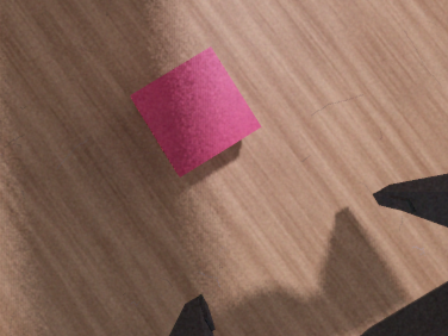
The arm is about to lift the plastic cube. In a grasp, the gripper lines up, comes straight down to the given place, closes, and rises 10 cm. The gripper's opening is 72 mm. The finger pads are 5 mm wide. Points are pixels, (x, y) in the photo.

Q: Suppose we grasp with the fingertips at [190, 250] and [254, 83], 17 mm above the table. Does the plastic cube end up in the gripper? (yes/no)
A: no
